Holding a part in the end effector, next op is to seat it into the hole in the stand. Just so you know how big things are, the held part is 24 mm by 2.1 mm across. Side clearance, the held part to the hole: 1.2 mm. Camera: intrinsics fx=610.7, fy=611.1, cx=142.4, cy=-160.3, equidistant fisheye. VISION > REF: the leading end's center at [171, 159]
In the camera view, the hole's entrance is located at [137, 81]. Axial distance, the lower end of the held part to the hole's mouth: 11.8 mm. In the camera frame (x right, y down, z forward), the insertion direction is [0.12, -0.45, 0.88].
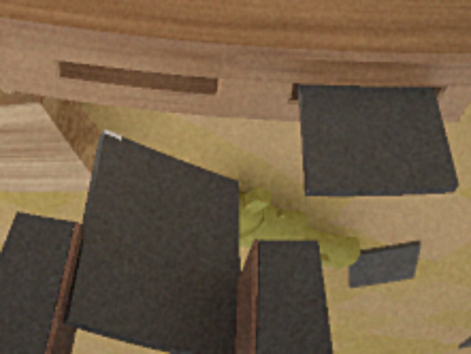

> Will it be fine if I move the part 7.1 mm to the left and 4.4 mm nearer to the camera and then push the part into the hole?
No. Tilt the part's rear end 5 deg further from the camera, pivoting on its leading end. Twist it 26 deg anticlockwise, as seen from its rear end. Then make that move, and guide it straight in.
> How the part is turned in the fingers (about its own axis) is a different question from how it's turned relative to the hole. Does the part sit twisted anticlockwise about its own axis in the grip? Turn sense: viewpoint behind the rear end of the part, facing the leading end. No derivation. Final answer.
no
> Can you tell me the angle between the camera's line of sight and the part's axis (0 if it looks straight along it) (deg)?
52
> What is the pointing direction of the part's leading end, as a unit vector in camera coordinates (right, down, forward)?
[0.09, -0.37, 0.92]
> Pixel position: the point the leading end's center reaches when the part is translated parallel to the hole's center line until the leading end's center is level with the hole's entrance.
[177, 102]
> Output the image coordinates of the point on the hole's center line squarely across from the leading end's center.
[127, 138]
